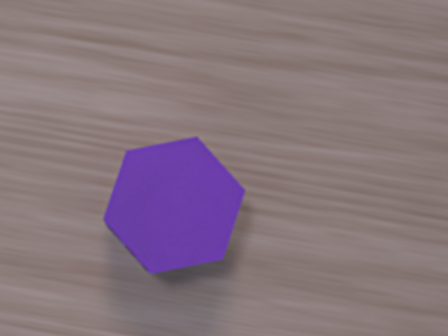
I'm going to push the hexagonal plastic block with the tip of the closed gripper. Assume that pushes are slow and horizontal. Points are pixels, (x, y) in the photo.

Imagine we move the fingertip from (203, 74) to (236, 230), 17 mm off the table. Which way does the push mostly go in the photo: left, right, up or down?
down

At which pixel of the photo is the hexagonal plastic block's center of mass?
(170, 209)

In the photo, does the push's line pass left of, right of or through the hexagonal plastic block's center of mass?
Right of it

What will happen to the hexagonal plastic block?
It slides, and turns clockwise by about 65° (seen from above).
